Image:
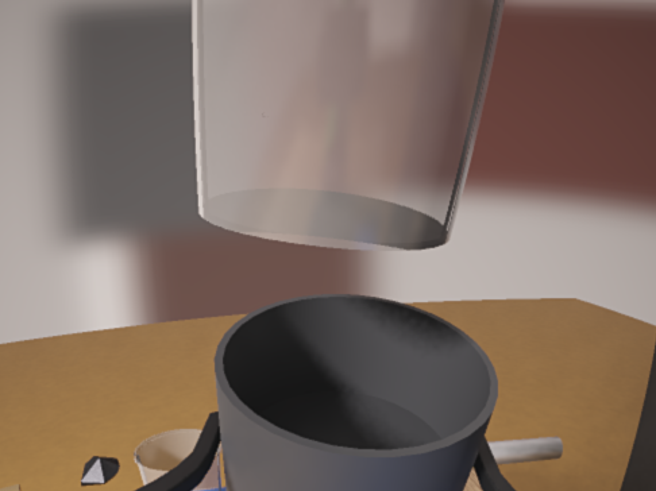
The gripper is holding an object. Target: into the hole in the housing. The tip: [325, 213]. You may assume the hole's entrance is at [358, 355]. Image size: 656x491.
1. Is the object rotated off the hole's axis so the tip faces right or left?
Left

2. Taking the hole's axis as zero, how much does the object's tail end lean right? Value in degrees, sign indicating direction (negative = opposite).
2.4

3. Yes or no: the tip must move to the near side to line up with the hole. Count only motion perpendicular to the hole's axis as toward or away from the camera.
Yes

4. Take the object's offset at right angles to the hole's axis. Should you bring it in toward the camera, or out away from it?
In toward the camera

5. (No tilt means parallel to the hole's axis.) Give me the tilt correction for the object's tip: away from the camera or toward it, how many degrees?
Away from the camera, 4.1°
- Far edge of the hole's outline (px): [359, 297]
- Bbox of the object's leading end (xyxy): [200, 191, 449, 250]
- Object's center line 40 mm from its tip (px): [345, 13]
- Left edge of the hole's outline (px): [226, 344]
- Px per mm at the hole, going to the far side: 2.5
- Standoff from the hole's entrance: 27.8 mm
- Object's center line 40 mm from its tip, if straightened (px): [335, 10]
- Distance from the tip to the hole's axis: 11.4 mm
